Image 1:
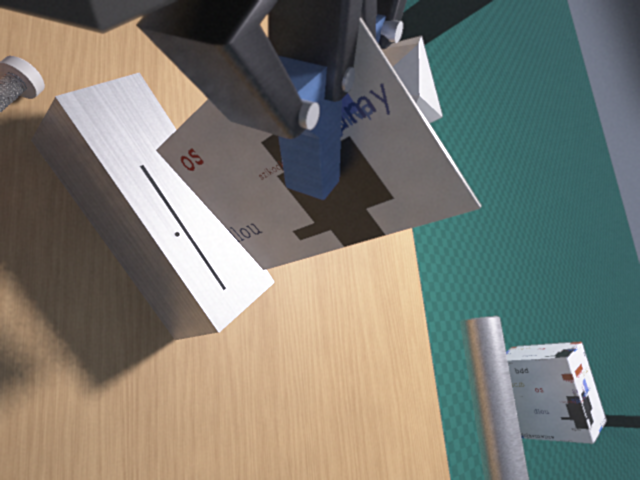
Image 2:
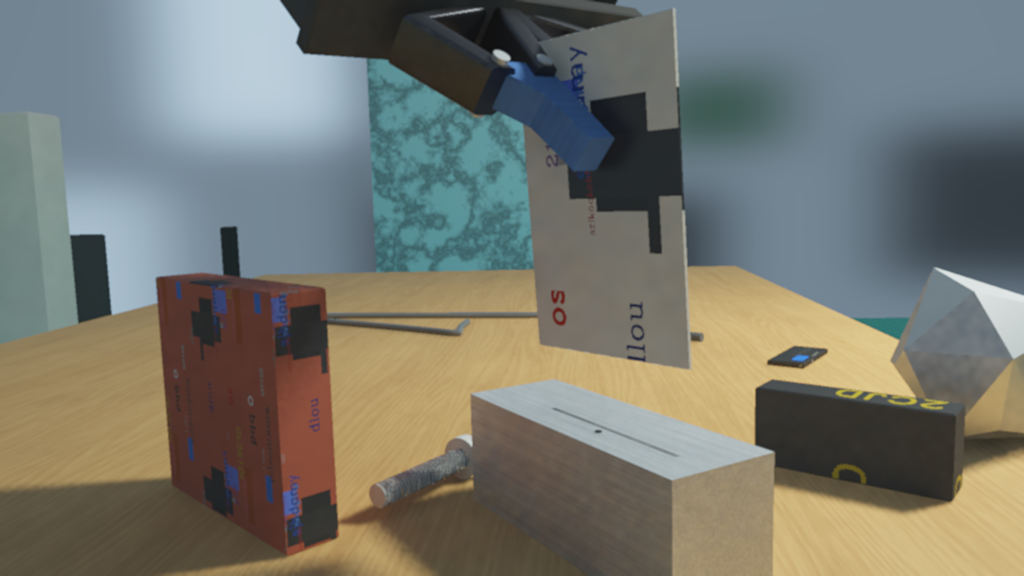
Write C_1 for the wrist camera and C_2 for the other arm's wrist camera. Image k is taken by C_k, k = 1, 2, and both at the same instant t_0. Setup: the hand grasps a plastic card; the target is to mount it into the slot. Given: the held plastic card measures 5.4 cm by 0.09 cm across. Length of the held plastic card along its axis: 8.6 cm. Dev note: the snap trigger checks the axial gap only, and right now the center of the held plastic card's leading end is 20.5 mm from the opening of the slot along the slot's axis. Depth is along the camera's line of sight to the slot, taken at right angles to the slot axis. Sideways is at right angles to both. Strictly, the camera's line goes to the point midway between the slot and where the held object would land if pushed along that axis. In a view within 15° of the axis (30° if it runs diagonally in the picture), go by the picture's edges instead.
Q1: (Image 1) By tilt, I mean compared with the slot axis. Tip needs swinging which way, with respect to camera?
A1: Toward the camera.

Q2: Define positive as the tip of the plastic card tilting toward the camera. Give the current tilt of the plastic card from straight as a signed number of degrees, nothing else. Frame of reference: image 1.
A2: -3.6

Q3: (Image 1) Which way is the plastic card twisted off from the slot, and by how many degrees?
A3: Counterclockwise, 10.2°
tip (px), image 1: (212, 213)
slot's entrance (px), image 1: (184, 229)
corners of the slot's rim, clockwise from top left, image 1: (140, 167), (144, 165), (226, 287), (222, 289)
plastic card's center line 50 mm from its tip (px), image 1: (302, 164)
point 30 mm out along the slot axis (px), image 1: (227, 205)
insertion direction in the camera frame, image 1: [-0.67, 0.24, 0.70]
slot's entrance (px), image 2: (609, 429)
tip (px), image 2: (608, 356)
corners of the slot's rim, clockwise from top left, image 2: (551, 409), (556, 408), (679, 455), (674, 456)
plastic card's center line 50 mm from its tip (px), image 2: (597, 171)
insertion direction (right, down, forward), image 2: [0.03, 0.99, 0.12]
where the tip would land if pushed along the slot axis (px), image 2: (609, 429)
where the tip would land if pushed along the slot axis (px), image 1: (184, 228)
